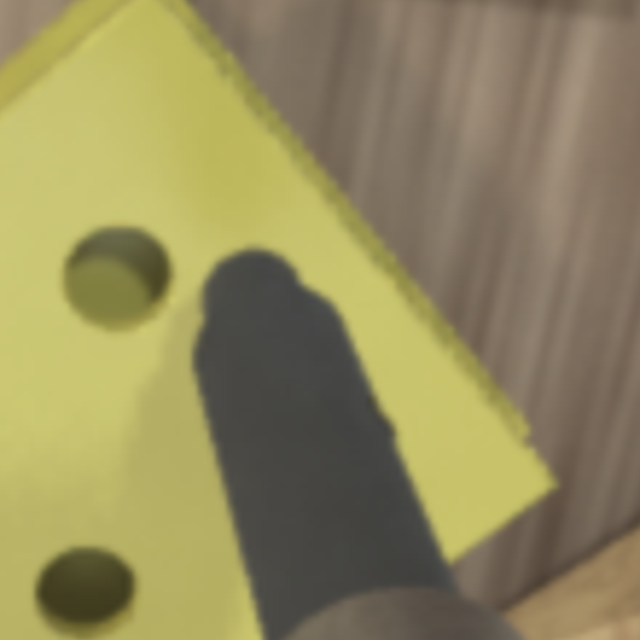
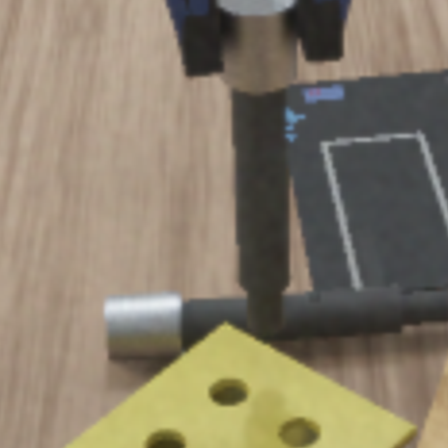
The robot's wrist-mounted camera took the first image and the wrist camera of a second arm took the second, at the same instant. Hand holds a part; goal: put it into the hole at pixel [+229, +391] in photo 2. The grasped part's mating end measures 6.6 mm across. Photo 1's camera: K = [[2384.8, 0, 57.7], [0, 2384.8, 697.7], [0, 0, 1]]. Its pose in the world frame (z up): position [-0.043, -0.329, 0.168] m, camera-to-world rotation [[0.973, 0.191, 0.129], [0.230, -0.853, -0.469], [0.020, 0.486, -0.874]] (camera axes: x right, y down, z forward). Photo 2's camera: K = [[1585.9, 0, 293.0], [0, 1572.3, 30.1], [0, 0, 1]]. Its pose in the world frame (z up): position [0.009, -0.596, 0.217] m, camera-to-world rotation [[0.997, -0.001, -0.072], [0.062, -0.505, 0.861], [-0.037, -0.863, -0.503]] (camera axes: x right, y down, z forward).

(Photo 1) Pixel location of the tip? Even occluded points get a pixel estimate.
(251, 296)
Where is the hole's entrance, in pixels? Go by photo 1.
(118, 279)
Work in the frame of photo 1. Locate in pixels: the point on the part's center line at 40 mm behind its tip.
(346, 577)
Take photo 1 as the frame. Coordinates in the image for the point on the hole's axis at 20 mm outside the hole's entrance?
(132, 389)
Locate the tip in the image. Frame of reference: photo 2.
(265, 324)
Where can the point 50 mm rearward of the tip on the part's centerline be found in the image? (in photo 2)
(258, 94)
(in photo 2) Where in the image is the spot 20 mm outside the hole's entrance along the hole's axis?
(222, 308)
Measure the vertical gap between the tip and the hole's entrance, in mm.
12.1 mm
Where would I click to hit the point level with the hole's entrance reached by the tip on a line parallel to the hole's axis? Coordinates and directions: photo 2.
(268, 374)
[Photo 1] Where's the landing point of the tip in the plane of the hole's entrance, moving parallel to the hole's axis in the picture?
(235, 235)
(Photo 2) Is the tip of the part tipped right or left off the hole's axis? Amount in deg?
Left, 1 deg
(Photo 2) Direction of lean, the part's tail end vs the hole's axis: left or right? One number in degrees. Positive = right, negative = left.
+1
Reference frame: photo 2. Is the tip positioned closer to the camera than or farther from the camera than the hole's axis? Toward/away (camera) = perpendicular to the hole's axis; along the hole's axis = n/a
Farther
